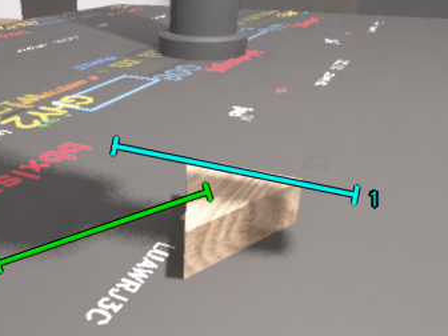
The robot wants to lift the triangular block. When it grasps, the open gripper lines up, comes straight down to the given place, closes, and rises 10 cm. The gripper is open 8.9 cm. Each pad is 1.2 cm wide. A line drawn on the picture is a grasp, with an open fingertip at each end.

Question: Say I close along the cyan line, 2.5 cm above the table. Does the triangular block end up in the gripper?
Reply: No
